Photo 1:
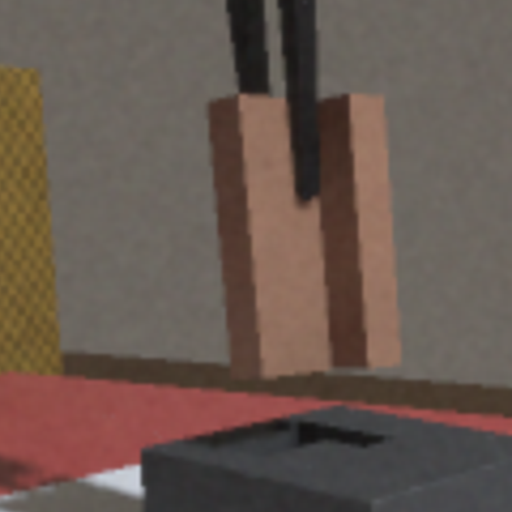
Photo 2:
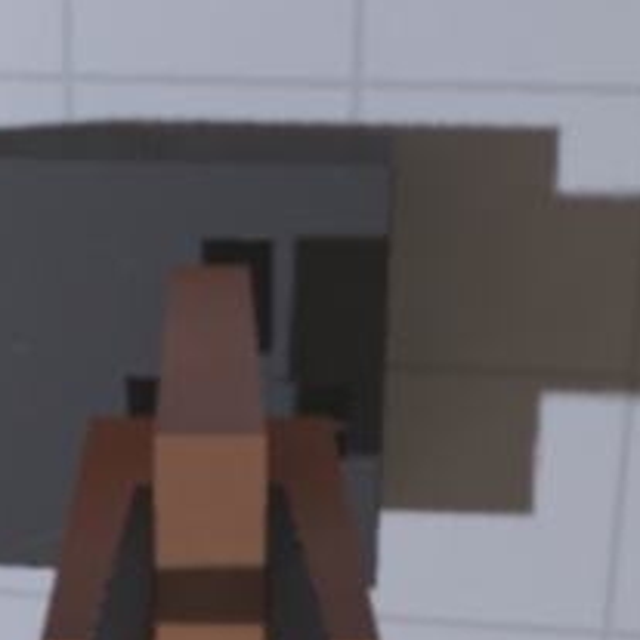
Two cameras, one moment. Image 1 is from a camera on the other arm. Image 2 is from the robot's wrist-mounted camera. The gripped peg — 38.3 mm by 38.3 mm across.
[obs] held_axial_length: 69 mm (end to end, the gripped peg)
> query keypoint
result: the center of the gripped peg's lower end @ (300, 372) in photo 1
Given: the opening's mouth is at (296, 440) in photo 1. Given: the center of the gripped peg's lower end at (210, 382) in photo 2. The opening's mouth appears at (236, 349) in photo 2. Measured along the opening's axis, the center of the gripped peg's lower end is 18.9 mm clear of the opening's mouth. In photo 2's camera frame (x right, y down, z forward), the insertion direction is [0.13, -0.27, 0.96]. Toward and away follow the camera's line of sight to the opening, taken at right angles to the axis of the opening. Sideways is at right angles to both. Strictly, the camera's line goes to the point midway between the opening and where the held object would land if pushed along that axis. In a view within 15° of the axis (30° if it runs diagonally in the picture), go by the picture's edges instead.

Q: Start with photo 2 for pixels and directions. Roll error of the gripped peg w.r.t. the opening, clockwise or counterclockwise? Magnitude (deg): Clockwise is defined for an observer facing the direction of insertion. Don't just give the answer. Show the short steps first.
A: Across its tip, its midline runs from (89, 382) to (330, 382)
Matched to the opening, that would run from (89, 382) to (330, 382)
So it's rolled about 0°
=> 0 degrees
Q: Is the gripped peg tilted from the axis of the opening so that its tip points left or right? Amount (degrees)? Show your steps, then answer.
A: Tip at (210, 382)
50 mm back along its center line: (210, 520)
If it were straight, that would be at (158, 503)
The difference has a component of 54.1 px right
At about 8.08 px/mm, that's 54.1 / 8.08 = 6.7 mm
Its back end leans asin(6.7 / 50) = 8° that way, so its tip points left
=> 8 degrees left
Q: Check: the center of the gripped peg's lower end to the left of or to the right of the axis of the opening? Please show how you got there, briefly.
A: Tip at (210, 382), opening at (236, 349)
Gap along the axis ≈ 18.9 mm
Pushed straight in, it lands at (224, 349)
Its miss has a component of 11.5 px left
Scale that way ≈ 5.79 px/mm
Offset = 11.5 / 5.79 = 2.0 mm
=> left
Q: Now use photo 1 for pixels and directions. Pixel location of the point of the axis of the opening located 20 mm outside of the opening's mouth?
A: (294, 367)
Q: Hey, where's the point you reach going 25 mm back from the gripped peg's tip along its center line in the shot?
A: (292, 276)
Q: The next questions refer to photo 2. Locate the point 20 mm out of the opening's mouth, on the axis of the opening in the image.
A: (222, 384)
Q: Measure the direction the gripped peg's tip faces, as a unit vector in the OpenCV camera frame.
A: [0.00, -0.31, 0.95]
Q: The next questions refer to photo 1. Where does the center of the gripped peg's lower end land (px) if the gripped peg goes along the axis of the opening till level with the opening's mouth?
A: (301, 441)
